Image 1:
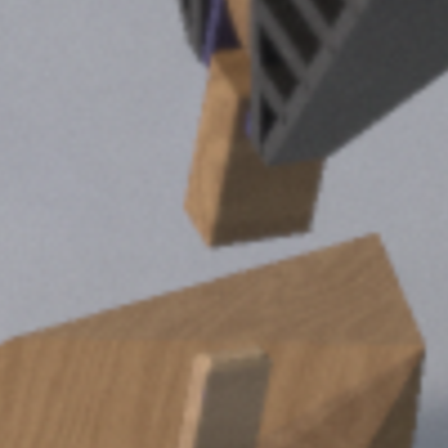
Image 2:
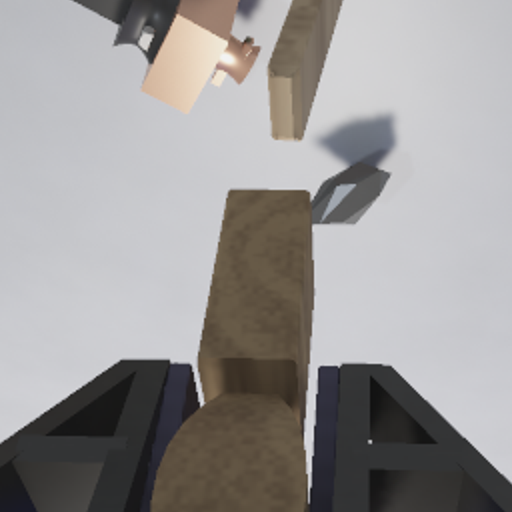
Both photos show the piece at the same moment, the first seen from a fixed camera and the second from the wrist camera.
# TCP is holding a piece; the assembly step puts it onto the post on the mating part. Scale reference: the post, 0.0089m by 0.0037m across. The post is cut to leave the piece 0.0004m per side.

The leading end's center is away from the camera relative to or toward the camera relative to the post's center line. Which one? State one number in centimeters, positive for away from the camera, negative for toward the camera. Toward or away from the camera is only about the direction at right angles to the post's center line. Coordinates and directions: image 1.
-0.35
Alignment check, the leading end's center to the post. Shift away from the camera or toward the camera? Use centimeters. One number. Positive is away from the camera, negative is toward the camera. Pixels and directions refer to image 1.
0.35
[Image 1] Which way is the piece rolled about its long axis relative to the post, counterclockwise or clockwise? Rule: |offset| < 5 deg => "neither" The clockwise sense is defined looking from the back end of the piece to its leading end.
neither
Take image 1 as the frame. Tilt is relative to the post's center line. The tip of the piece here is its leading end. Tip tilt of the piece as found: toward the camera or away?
As found, the tip is tilted 6° away from the camera.
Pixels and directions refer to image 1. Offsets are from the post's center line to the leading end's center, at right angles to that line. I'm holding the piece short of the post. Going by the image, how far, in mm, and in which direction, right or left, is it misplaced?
1.4 mm, left
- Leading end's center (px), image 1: (246, 221)
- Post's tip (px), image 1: (234, 353)
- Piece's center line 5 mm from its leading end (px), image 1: (253, 187)
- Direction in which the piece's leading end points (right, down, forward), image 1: [-0.19, 0.74, 0.65]
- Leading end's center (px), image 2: (273, 244)
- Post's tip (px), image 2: (284, 108)
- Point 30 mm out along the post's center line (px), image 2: (228, 275)
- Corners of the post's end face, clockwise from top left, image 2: (270, 72), (294, 74), (297, 141), (274, 139)
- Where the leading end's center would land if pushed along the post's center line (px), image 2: (305, 134)
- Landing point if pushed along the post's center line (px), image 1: (219, 368)
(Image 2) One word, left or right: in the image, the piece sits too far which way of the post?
right
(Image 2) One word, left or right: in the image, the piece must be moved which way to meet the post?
left
